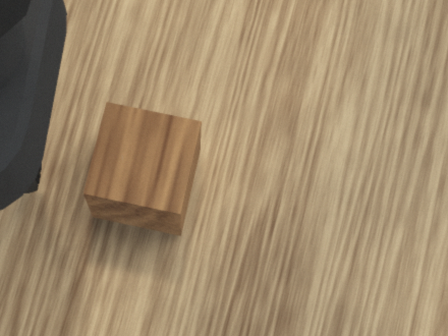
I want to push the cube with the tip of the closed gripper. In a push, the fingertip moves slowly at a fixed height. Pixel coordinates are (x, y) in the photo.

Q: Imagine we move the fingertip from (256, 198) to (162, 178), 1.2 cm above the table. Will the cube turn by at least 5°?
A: No

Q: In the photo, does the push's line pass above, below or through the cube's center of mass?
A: Through it

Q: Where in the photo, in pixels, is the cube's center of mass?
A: (145, 171)

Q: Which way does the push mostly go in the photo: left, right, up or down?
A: left
